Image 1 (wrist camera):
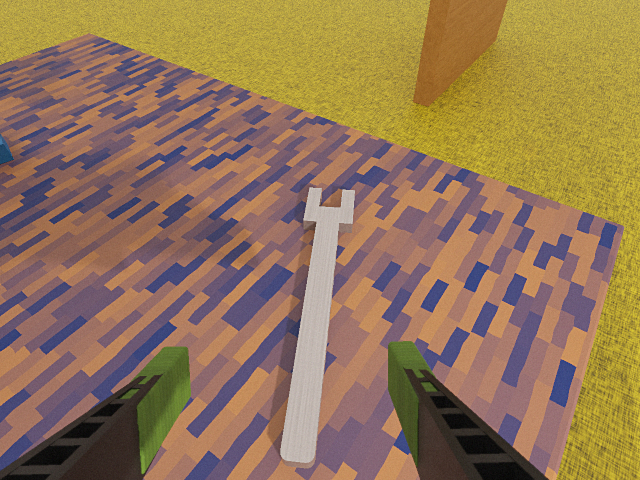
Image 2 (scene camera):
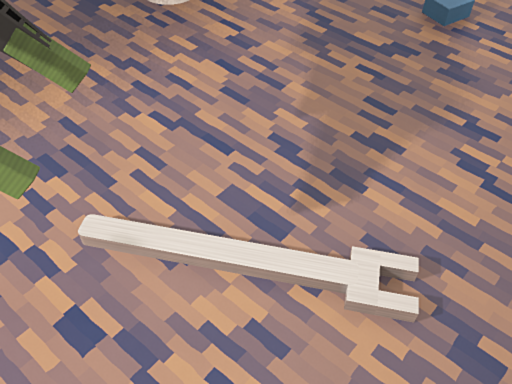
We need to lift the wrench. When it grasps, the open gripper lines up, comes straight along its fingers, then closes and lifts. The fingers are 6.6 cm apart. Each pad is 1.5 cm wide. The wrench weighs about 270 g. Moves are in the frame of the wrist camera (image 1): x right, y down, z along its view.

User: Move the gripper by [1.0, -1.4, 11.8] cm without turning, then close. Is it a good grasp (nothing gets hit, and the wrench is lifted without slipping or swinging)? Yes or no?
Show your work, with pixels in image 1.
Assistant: Open fingertips: [267, 288] and [373, 286]
Their height above the table: 1.0 cm
Way in: clear.
The fingers overlap it by 0.8 cm from their tips.
Width at the pads: 1.6 cm
Once gripped, the pads press on it about 10° from head-on.
Weight: about 270 g
Center of mass: [320, 282]
The pads can hold that.
Answer: Yes
